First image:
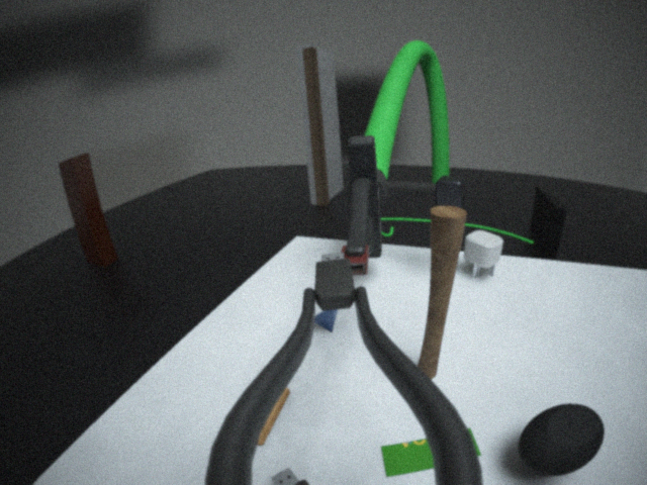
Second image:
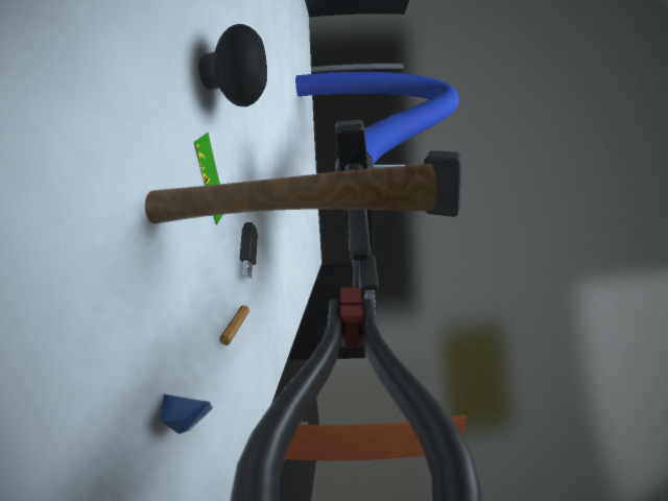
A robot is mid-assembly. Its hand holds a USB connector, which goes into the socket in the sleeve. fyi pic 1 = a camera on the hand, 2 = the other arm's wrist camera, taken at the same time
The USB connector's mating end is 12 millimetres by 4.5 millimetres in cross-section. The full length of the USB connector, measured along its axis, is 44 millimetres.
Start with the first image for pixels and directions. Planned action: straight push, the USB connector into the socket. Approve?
No. Tilt the USB connector's rear end 10 deg left and 4 deg to the far side, pivoting on its tip. Move the USB connector 12 mm right and 6 mm to the far side. Then slide it straight in.

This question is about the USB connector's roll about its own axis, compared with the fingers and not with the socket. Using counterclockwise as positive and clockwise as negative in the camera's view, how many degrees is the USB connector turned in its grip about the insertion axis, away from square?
+5°

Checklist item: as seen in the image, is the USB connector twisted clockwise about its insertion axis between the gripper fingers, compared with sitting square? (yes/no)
No
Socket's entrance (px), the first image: (352, 268)
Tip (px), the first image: (332, 256)
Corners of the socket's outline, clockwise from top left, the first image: (341, 265), (363, 264), (363, 272), (342, 273)
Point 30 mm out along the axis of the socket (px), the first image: (346, 299)
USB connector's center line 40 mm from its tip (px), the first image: (335, 297)
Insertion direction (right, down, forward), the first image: [0.18, -0.44, 0.88]
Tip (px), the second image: (370, 315)
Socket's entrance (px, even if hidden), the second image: (350, 302)
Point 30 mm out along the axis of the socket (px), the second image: (349, 272)
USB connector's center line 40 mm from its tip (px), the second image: (366, 266)
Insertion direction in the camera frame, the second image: [-0.02, 0.41, -0.91]
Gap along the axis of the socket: 3 mm
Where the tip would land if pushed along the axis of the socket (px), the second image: (370, 319)
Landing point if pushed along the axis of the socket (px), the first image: (333, 254)

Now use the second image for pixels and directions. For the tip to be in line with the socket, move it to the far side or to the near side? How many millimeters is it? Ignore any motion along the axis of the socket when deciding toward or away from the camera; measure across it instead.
Near side, 11 mm

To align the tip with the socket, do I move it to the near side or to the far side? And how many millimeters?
Near side, 11 mm

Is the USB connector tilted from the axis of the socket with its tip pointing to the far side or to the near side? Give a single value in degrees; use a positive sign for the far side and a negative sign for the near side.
+10
